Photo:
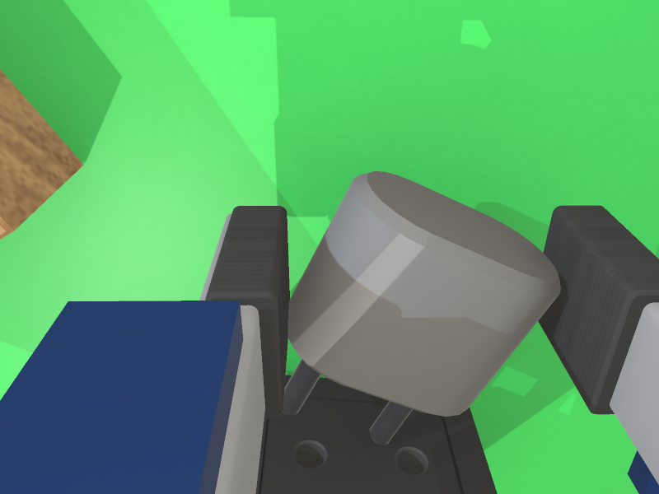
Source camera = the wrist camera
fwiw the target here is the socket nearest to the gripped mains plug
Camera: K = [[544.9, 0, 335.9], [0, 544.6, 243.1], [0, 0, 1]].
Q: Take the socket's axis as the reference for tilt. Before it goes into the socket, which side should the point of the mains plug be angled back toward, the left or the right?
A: It should be angled back toward the right.
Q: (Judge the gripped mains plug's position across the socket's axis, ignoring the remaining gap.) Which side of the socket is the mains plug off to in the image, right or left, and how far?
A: Left, 6 mm
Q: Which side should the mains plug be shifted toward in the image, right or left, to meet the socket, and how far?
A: Right, 6 mm
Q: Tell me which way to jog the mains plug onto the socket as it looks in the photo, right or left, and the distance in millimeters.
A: Right, 6 millimeters
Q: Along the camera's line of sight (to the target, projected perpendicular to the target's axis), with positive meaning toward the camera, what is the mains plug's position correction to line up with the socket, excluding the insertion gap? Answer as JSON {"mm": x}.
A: {"mm": 3}
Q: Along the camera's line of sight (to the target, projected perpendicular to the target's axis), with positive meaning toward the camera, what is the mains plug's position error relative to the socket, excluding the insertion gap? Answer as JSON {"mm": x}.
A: {"mm": -3}
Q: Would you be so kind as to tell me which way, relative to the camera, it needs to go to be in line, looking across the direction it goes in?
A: Toward the camera
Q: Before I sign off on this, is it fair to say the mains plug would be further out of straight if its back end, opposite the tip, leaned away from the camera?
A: Yes
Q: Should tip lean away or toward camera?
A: away
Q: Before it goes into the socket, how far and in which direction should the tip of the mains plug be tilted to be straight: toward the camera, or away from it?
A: 4° away from the camera
